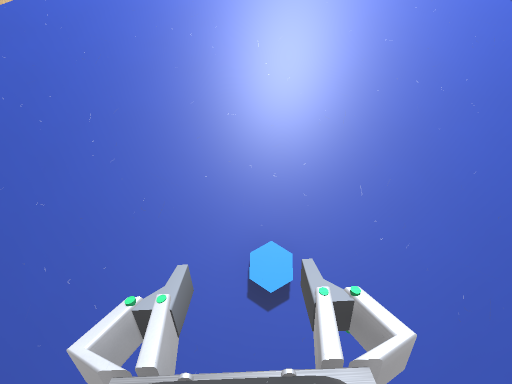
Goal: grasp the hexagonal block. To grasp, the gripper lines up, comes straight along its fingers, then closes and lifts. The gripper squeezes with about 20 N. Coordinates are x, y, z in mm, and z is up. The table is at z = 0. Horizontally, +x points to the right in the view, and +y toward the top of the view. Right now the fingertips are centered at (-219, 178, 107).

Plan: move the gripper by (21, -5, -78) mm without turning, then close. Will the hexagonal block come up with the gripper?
No.

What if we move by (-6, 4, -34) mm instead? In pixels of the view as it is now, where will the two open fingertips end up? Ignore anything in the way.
(197, 267) and (284, 263)

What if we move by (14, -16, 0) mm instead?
(212, 307) and (326, 302)
